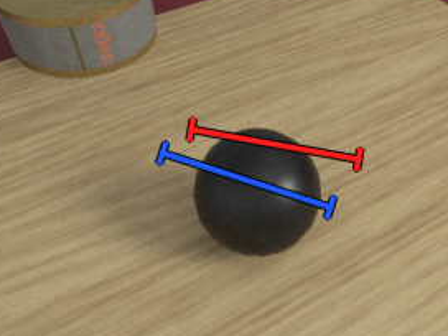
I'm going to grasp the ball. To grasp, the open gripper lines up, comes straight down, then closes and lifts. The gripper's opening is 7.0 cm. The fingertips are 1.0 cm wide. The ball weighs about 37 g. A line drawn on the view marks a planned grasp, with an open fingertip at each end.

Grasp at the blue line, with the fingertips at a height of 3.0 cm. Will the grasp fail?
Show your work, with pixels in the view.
Open fingertips: [162, 153] and [330, 207]
Way in: clear.
The fingers overlap it by 1.9 cm from their tips.
Width at the pads: 4.6 cm
Once gripped, the pads press on it about 10° from head-on.
Weight: about 37 g
Center of mass: [257, 192], 0.1 cm horizontally from the middle of where it's gripped
The pads can hold that.
Answer: No
